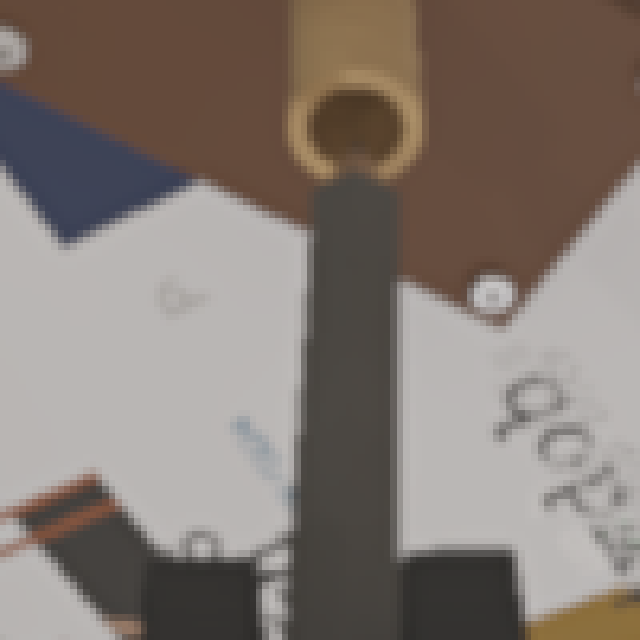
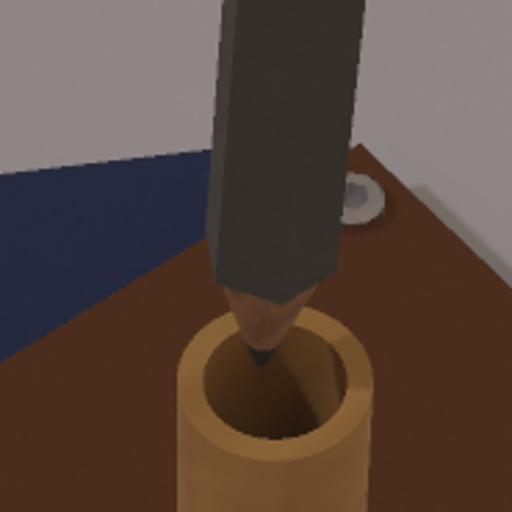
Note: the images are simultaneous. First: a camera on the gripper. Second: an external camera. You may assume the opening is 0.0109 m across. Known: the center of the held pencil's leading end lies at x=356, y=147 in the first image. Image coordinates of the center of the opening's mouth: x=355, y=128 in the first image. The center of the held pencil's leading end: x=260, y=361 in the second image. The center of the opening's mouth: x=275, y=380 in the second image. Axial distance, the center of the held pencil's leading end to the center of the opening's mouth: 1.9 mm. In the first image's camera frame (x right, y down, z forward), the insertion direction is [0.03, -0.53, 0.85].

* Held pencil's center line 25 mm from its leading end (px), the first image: x=352, y=277
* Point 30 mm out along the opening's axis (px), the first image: x=359, y=293
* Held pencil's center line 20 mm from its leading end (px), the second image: x=276, y=187
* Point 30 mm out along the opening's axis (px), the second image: x=282, y=121
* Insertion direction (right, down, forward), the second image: [-0.07, 0.69, 0.72]
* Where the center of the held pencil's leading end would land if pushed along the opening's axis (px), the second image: x=260, y=377
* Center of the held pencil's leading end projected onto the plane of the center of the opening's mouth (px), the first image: x=356, y=137
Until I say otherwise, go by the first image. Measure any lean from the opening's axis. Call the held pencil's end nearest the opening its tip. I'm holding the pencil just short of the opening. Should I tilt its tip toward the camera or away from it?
Toward the camera.
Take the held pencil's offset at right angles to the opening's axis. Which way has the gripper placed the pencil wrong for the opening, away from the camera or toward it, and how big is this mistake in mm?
Away from the camera, 1.2 mm.
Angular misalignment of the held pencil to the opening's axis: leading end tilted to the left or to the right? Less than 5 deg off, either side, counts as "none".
none
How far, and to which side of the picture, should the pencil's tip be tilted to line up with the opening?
2° to the left
